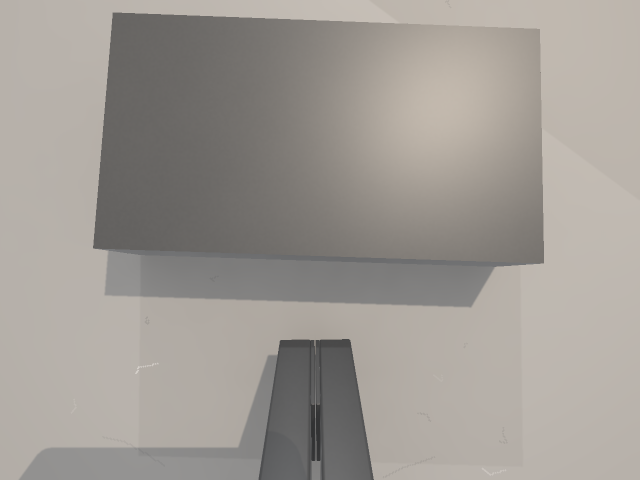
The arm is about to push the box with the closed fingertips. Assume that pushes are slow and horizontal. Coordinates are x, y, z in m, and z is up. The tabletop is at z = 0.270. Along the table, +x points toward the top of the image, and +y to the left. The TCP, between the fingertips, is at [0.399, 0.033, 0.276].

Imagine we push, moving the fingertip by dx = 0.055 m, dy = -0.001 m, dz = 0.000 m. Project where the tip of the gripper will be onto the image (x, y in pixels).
[319, 149]

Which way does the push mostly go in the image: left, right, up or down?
up

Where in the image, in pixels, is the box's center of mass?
[322, 152]

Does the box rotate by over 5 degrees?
No
